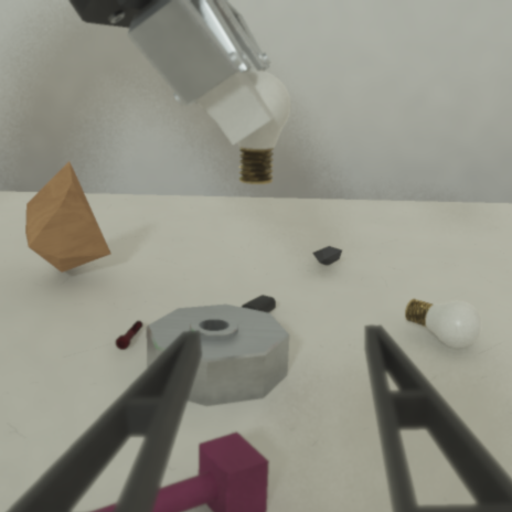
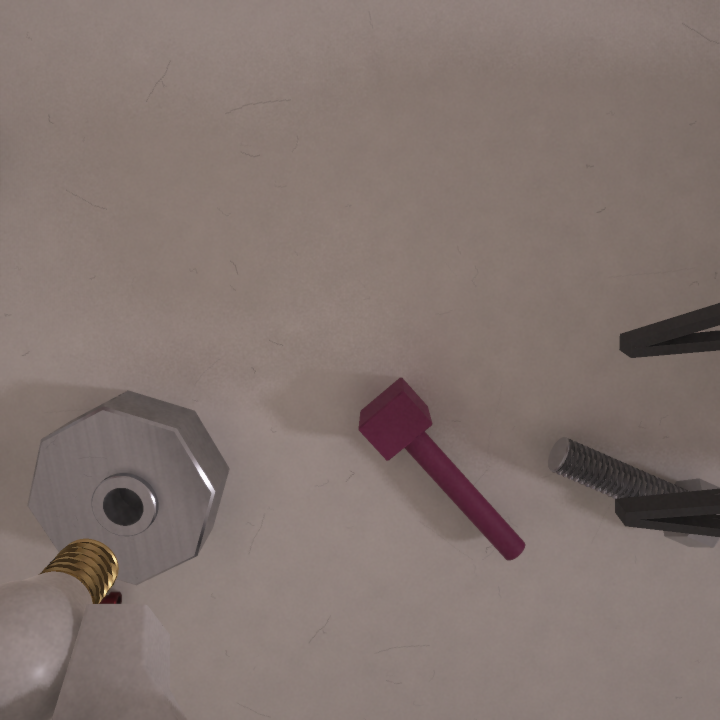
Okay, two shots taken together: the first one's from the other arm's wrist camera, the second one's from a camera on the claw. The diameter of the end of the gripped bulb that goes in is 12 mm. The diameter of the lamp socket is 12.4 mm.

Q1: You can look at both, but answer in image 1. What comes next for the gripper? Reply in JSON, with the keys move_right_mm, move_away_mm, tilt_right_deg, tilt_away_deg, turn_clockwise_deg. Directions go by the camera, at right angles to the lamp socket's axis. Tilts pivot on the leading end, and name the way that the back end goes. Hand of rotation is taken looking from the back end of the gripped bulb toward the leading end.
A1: {"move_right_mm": -14.3, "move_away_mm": 24.6, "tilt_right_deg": 1, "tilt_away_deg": 0, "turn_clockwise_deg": 0}

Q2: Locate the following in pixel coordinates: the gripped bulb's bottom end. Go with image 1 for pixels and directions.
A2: (256, 181)

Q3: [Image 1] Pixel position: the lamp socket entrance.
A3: (214, 325)

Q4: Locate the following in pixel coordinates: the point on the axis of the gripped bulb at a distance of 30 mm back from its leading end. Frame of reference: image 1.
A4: (257, 91)

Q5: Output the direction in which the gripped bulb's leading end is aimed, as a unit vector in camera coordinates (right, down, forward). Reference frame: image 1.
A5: [-0.03, 0.95, 0.30]

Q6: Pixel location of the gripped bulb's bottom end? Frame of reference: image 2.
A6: (89, 564)

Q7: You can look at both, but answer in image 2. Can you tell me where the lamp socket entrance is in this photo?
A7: (123, 506)

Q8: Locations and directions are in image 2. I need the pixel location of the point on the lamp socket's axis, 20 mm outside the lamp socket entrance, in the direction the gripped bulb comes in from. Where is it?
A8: (93, 539)

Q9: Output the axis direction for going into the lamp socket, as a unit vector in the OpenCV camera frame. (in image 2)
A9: [0.03, -0.21, 0.98]

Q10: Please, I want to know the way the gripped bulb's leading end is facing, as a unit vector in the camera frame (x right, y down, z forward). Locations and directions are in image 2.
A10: [0.03, -0.22, 0.97]

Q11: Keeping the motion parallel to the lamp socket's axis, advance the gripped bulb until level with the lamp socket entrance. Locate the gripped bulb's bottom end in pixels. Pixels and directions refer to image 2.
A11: (189, 448)

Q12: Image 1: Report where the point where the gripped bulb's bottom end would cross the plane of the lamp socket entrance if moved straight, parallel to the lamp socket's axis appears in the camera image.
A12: (250, 351)
